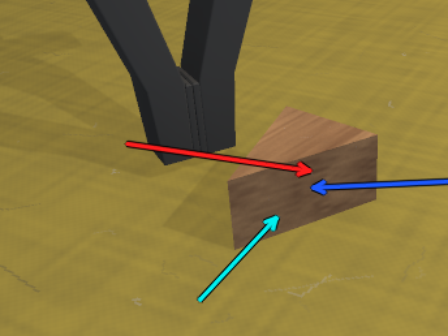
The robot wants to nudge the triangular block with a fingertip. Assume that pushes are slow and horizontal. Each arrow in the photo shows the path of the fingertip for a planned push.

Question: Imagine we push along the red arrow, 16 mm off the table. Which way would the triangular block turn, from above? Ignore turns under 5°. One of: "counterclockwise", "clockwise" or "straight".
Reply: counterclockwise
